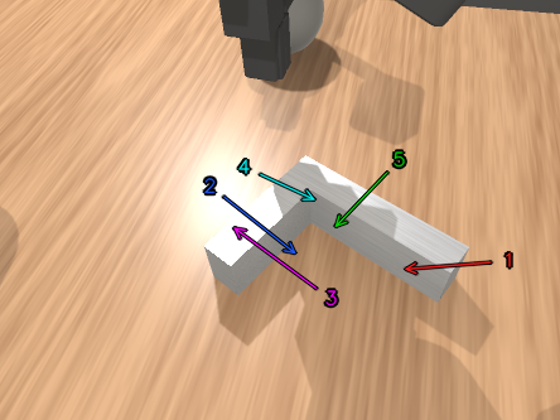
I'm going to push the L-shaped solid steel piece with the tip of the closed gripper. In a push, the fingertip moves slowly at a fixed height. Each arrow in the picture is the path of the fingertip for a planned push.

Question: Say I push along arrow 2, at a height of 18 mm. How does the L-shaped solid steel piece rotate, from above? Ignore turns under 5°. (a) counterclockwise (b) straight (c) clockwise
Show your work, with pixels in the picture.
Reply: The push goes from (223, 196) to (294, 252).
In the picture, it goes mostly right.
The center of mass is at (328, 228).
The push's line passes below the center of mass.
Pushing right, below the center of mass, turns it counterclockwise.
Answer: a
